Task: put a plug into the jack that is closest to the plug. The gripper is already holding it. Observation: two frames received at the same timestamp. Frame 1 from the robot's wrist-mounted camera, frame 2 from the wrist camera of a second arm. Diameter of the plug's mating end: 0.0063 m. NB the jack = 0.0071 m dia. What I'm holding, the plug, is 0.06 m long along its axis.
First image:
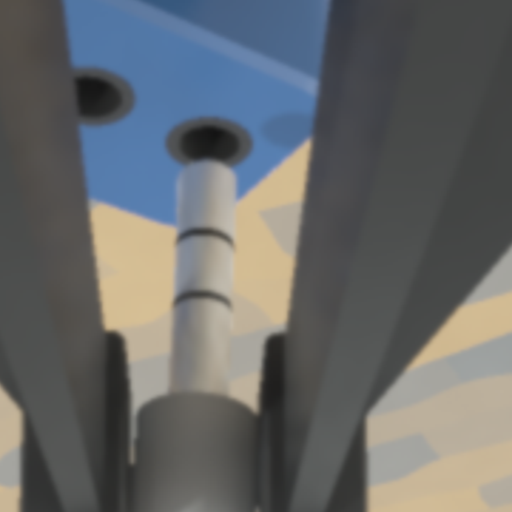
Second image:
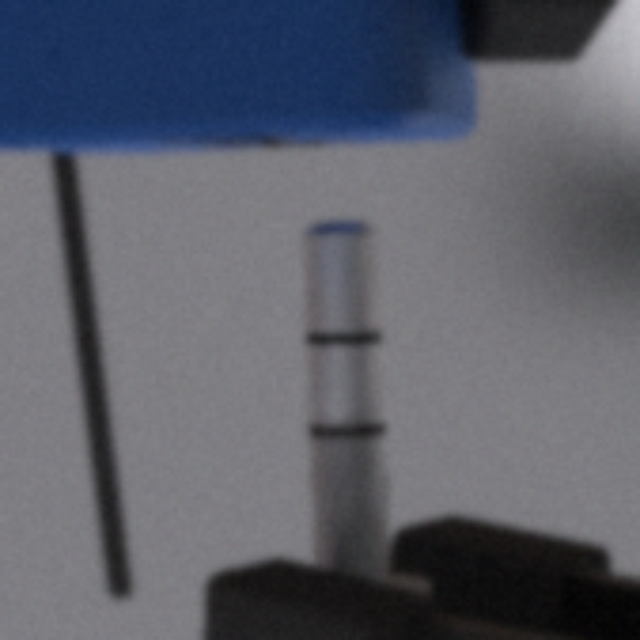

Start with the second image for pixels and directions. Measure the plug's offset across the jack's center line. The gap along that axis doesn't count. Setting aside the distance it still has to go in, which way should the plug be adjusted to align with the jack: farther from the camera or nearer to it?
Farther
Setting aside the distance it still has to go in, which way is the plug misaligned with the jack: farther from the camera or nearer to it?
Nearer
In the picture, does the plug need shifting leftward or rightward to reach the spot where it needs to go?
It needs shifting leftward.
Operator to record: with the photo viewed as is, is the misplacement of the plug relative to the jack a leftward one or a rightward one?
Rightward
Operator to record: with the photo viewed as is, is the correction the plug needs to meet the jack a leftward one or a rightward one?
Leftward
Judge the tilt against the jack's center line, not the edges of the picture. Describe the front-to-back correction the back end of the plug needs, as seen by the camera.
Leaning away from the camera
